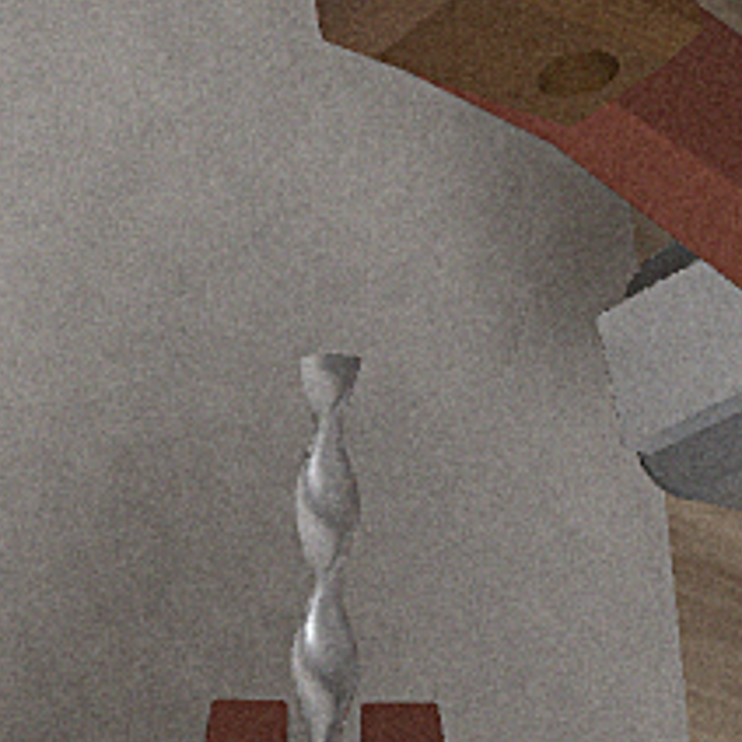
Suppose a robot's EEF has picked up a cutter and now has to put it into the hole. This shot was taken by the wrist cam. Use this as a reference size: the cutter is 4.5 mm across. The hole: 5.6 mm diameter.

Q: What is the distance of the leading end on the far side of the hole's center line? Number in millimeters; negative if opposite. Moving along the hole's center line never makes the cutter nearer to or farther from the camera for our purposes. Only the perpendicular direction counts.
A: 14.1

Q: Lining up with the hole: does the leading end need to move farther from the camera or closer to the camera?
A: Closer

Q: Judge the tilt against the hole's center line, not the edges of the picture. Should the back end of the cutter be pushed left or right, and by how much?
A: Right, 8.5°

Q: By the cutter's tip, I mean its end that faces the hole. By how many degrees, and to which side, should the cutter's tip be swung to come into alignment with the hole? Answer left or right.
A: 8.5 degrees, left

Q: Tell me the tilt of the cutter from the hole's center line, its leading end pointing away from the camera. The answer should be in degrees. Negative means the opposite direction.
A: -0.2
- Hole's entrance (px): (578, 74)
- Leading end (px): (330, 359)
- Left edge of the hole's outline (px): (537, 82)
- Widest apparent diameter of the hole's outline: 84 px
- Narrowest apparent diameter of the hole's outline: 43 px
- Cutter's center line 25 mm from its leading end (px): (325, 707)
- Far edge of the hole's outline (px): (579, 95)
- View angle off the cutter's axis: 67.6°
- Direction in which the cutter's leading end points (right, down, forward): [0.01, -0.87, 0.49]
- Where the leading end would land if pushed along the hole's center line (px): (311, 225)
